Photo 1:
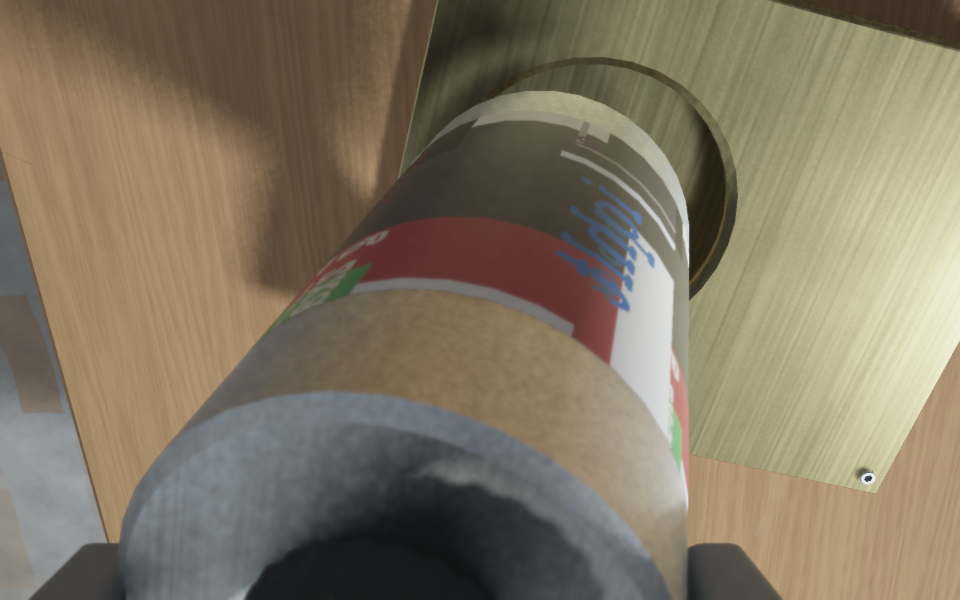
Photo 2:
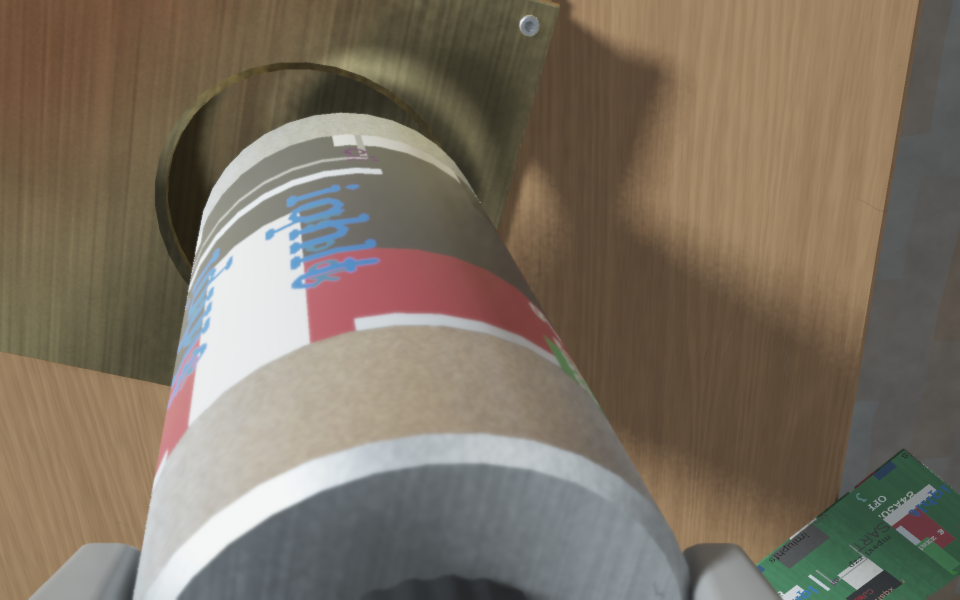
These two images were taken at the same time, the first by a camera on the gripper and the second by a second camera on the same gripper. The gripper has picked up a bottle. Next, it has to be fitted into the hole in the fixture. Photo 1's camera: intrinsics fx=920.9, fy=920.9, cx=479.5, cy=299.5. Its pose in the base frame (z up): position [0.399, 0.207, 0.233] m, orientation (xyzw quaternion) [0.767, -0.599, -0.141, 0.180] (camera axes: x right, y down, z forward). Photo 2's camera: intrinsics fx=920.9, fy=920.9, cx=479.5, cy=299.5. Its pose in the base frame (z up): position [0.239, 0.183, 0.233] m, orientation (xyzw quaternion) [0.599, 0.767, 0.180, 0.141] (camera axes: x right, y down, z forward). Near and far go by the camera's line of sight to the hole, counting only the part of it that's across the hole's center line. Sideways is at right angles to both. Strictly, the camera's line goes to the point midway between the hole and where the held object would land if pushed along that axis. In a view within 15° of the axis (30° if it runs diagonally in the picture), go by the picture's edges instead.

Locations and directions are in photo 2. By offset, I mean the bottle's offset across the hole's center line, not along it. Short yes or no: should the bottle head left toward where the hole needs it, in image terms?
Yes
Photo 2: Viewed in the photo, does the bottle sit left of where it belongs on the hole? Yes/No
No
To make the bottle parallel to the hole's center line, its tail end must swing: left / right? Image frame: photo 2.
left
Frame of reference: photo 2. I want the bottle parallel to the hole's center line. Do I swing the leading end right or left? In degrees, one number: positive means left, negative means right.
-11
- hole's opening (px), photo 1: (583, 211)
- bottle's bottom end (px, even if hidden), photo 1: (544, 229)
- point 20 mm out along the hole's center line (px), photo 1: (592, 243)
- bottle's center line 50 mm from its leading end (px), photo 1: (505, 332)
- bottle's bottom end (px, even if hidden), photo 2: (344, 248)
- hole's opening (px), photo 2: (308, 216)
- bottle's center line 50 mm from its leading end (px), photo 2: (364, 355)
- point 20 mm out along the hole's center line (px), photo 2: (294, 248)
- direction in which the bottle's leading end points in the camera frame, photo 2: [-0.20, -0.44, 0.88]
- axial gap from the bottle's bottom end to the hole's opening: 15.8 mm
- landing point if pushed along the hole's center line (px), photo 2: (353, 223)
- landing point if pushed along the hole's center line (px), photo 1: (540, 204)
